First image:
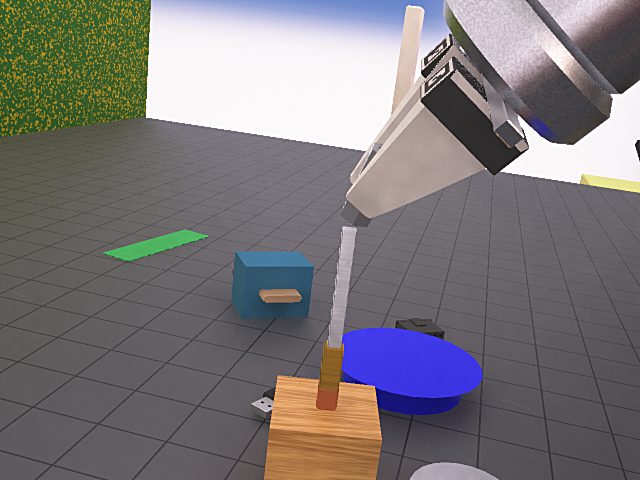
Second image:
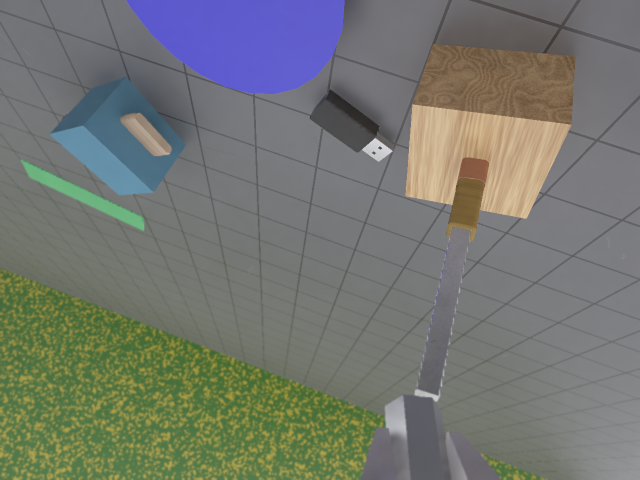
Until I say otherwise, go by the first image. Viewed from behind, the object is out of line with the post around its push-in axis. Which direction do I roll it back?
Clockwise

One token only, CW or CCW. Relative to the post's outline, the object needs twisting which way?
CW

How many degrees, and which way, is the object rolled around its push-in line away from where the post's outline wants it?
24° counterclockwise.

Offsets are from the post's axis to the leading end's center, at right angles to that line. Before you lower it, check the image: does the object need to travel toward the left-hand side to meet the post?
Yes

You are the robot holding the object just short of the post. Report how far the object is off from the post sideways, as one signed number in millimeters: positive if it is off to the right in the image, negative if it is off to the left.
+1.6 mm

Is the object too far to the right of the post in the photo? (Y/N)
Y

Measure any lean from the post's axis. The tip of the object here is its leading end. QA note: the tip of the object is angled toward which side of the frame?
Left

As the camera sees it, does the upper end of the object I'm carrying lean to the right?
Yes

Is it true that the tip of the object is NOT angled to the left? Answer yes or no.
no

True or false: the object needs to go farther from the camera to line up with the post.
False

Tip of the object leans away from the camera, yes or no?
Yes
